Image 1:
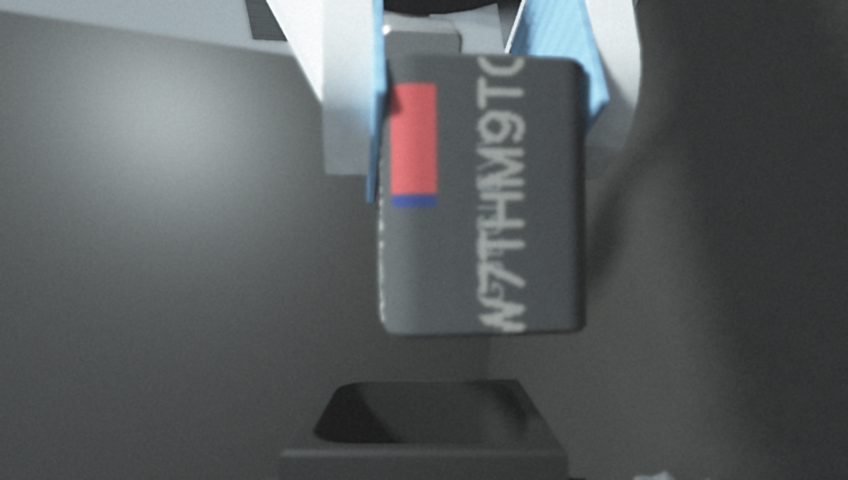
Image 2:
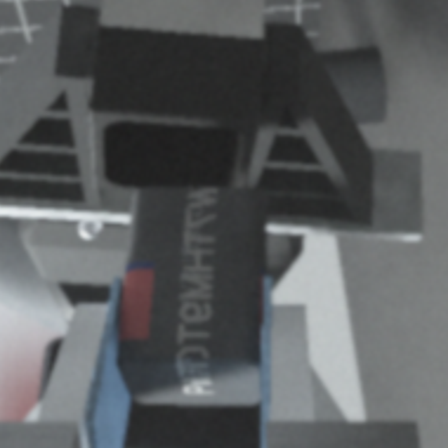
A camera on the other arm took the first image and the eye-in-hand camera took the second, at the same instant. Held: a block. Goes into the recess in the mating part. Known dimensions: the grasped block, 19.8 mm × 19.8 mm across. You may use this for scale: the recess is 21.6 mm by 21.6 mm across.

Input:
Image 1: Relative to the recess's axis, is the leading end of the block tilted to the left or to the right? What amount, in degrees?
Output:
Right, 1 deg
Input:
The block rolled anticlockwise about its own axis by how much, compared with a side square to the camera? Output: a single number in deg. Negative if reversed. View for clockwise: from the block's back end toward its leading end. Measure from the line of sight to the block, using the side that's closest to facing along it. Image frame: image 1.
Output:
12
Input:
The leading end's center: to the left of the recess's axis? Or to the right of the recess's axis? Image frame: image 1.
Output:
Right
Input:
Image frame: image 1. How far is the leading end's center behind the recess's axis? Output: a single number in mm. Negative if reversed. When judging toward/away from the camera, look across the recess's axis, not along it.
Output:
0.3
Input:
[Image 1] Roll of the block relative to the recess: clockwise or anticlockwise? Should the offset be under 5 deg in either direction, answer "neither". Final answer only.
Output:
Anticlockwise
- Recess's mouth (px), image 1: (424, 407)
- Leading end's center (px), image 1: (472, 321)
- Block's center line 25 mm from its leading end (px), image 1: (470, 93)
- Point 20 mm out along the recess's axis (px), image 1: (424, 225)
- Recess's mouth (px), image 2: (172, 159)
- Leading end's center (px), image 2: (203, 215)
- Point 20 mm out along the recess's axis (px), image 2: (163, 277)
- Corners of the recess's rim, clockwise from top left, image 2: (101, 118), (247, 129), (234, 194), (103, 186)
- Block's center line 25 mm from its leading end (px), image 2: (193, 375)
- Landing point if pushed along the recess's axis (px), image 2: (205, 161)
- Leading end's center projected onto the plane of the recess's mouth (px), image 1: (472, 407)
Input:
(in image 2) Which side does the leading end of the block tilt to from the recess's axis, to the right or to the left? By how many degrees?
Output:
Right, 1 deg
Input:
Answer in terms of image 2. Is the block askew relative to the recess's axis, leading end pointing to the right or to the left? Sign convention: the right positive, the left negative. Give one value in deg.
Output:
1
